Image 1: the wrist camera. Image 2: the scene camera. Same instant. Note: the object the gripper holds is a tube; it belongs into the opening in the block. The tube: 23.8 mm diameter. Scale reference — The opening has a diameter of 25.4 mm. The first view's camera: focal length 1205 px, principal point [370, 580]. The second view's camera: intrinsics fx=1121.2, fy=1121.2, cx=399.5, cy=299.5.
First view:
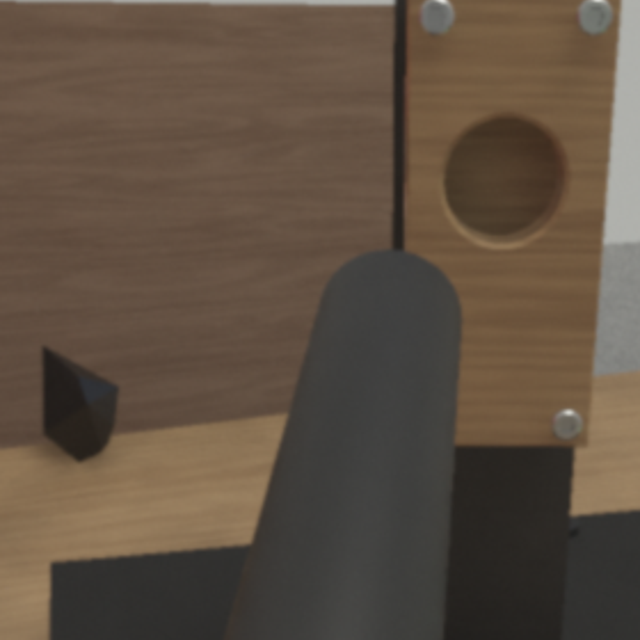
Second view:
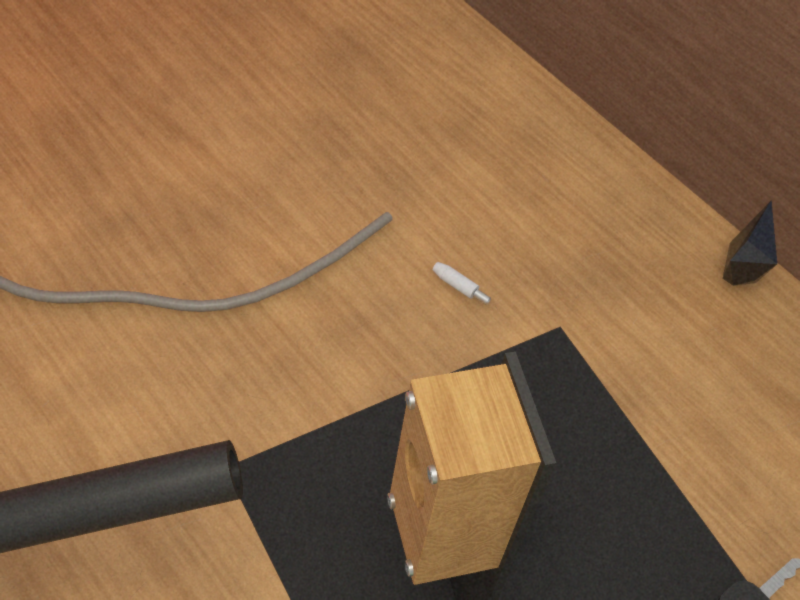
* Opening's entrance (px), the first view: [504, 182]
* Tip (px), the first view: [390, 318]
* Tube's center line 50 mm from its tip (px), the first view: [362, 483]
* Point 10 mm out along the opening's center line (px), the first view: [508, 187]
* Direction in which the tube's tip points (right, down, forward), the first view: [0.09, -0.61, 0.79]
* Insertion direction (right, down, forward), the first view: [0.02, -0.41, 0.91]
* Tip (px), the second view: [234, 469]
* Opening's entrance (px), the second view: [414, 474]
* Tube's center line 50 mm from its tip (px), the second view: [112, 497]
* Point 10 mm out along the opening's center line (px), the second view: [389, 479]
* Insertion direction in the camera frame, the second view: [0.97, -0.14, 0.22]
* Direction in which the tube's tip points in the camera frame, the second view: [0.97, -0.22, -0.01]
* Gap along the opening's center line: 66.1 mm
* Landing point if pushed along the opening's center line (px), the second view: [396, 440]
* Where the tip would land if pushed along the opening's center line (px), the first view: [391, 254]

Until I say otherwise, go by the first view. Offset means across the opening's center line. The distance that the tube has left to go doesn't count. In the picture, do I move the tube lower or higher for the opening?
Move it higher in the picture.

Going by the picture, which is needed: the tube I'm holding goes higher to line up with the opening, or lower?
higher

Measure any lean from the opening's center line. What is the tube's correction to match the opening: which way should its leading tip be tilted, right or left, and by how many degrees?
Left, 4 degrees

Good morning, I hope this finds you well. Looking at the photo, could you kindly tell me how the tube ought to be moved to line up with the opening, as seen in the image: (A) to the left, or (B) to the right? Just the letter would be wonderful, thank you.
B

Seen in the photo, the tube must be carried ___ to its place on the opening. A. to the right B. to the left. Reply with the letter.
A

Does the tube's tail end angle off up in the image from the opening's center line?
No

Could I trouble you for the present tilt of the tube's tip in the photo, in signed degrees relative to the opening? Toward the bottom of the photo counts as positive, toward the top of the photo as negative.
-13°

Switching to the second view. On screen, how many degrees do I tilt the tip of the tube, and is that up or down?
2°, down

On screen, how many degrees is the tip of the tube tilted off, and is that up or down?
2°, up

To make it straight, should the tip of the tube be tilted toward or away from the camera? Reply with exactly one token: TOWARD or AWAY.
AWAY

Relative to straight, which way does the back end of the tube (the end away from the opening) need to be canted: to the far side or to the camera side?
Camera side
